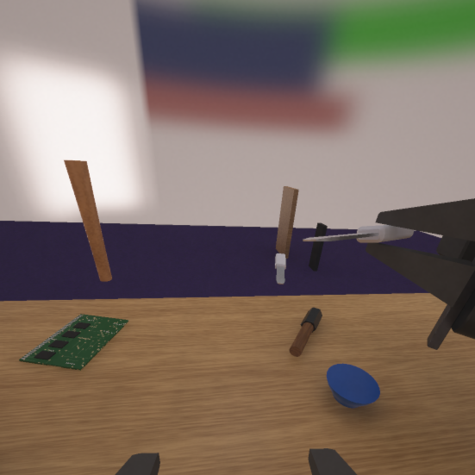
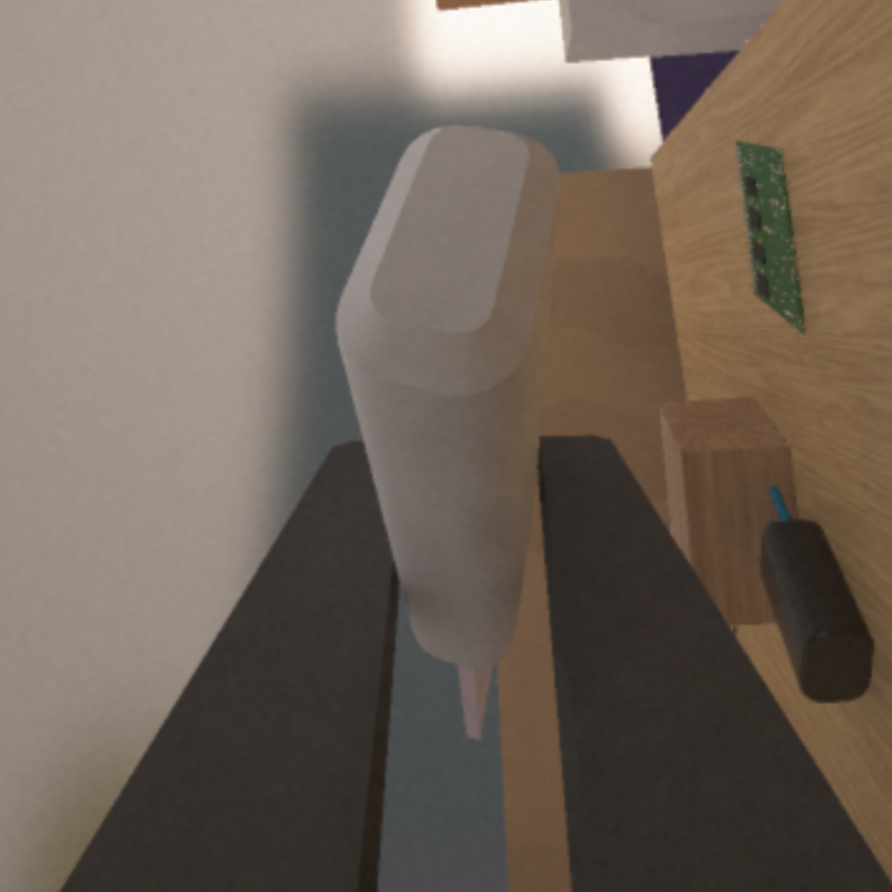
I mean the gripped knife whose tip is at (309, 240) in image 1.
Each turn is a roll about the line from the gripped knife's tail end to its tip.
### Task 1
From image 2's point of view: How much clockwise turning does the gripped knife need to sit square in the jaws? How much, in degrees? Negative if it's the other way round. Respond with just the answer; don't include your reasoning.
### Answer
-14
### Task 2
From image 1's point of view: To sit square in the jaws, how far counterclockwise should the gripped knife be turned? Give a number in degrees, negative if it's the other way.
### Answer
-14
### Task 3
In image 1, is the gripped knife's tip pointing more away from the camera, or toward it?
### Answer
Toward
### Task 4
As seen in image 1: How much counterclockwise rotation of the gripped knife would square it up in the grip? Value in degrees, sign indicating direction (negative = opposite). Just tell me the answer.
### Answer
-14
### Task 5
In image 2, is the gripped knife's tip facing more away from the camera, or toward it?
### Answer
Away
